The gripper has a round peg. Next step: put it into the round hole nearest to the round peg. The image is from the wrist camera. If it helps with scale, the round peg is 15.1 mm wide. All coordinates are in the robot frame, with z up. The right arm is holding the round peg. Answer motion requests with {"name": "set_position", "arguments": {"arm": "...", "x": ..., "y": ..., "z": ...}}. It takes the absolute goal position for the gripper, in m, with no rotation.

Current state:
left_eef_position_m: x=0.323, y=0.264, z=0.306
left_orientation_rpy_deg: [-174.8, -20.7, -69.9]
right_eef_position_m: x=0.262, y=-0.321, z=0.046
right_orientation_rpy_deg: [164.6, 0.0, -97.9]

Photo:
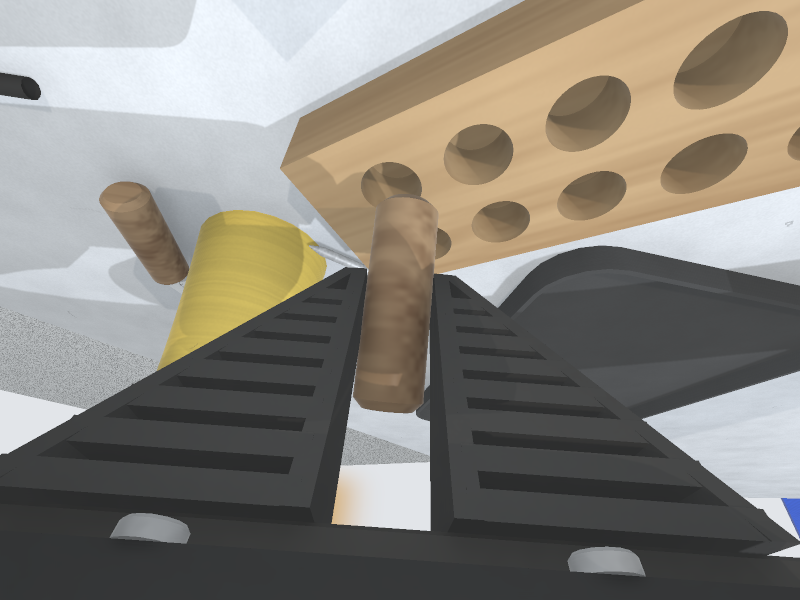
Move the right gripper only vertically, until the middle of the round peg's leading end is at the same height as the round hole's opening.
{"name": "set_position", "arguments": {"arm": "right", "x": 0.262, "y": -0.321, "z": 0.037}}
